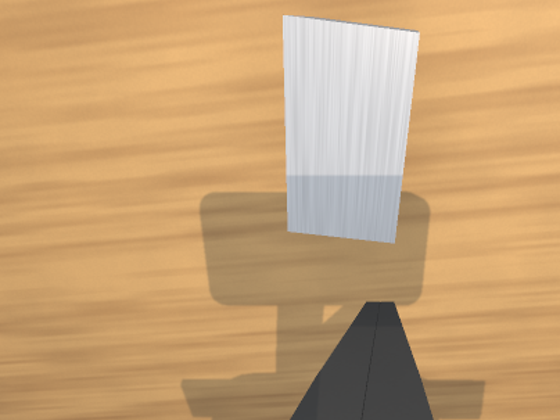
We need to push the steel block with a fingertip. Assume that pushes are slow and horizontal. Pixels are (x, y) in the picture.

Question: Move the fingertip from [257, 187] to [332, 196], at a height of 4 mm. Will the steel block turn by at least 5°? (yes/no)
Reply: yes

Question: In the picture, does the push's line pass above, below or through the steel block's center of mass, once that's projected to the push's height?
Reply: Below it

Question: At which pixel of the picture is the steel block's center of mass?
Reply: [353, 129]

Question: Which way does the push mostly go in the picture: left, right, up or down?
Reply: right
